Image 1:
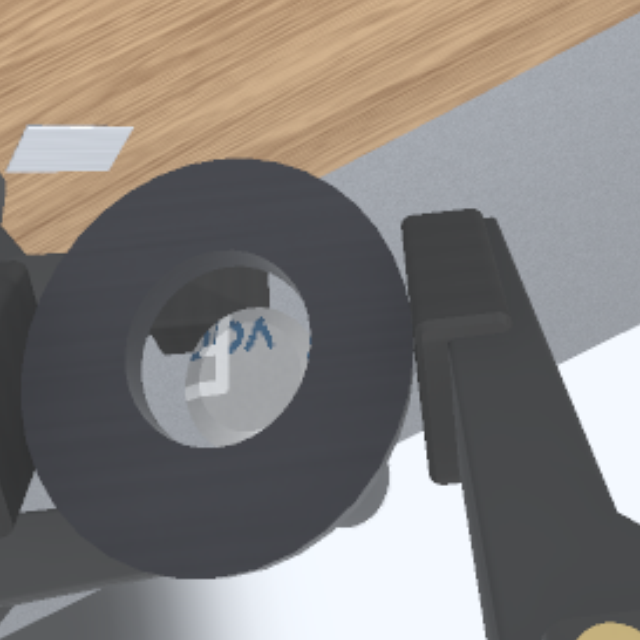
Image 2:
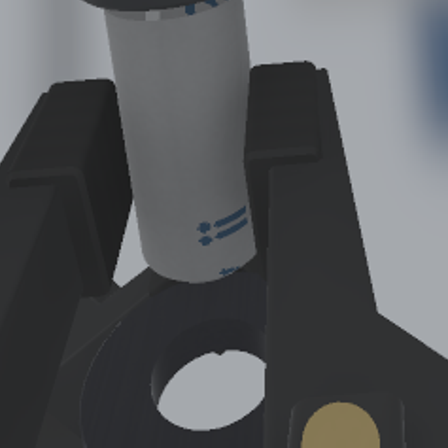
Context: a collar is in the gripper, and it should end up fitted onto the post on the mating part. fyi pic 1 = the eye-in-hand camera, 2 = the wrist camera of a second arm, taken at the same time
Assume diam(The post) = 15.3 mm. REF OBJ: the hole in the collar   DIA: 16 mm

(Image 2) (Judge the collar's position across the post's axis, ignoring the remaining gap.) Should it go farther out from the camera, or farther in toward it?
Farther in toward the camera, 1.6 mm.

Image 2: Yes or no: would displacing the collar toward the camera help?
Yes

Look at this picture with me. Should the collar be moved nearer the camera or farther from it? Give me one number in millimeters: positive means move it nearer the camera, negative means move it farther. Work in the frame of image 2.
+1.6 mm

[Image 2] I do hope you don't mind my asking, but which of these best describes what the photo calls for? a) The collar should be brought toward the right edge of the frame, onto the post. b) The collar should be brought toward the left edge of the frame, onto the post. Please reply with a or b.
a

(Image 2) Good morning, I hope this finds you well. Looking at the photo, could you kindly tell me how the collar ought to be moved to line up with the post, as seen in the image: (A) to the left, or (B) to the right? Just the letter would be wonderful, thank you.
B

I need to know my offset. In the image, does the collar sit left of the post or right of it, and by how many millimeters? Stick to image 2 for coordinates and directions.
Left of it, 1.3 mm
